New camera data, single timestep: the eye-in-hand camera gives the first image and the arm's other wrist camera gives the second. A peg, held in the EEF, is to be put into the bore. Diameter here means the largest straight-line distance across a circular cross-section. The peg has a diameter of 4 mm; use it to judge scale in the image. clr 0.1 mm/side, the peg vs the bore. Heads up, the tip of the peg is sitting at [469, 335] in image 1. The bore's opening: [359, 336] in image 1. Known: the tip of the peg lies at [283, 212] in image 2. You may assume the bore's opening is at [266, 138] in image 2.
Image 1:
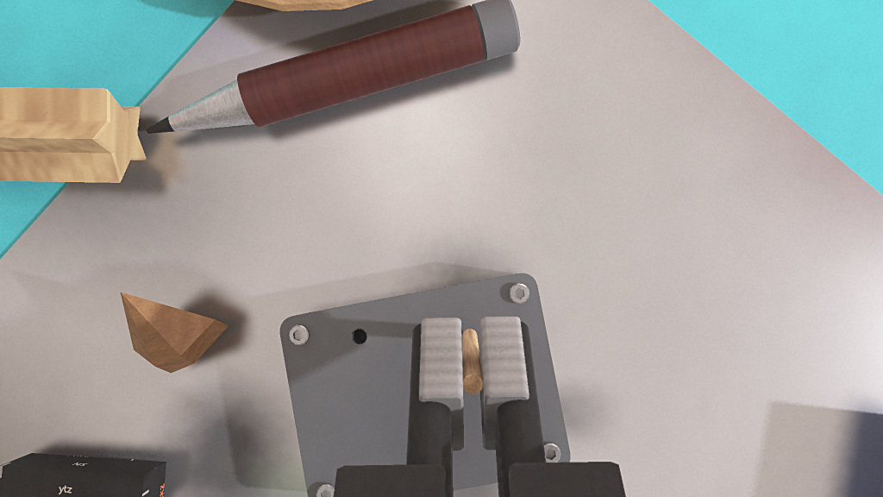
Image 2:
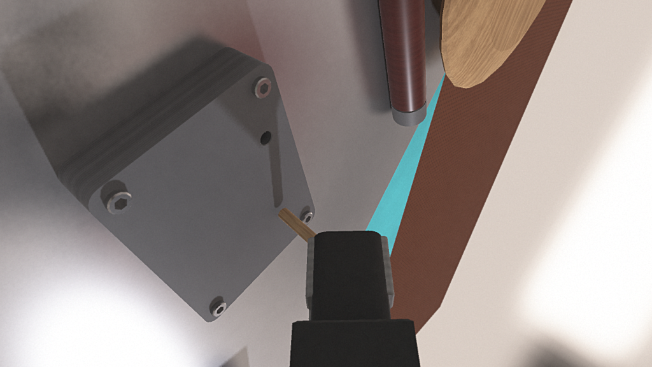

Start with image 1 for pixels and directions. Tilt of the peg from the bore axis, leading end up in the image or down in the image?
up
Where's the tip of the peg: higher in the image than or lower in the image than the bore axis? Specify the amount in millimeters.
higher, 0.5 mm
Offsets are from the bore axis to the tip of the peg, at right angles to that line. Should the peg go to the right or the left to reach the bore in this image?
The left
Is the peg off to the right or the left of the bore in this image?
The right
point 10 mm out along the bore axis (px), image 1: [352, 340]
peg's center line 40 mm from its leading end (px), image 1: [472, 377]
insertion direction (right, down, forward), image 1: [0.03, 0.05, 1.00]
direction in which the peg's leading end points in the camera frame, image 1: [0.03, -0.07, 1.00]
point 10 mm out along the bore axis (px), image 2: [291, 152]
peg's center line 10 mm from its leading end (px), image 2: [301, 229]
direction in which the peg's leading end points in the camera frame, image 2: [-0.67, -0.51, 0.54]
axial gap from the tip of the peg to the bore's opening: 2.1 mm
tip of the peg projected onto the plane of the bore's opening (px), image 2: [278, 209]
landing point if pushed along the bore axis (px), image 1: [469, 335]
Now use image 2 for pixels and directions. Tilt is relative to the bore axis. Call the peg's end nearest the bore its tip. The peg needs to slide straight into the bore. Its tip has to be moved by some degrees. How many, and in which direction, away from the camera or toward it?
4 degrees, toward the camera.
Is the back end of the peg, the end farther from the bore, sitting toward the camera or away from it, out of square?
Toward the camera
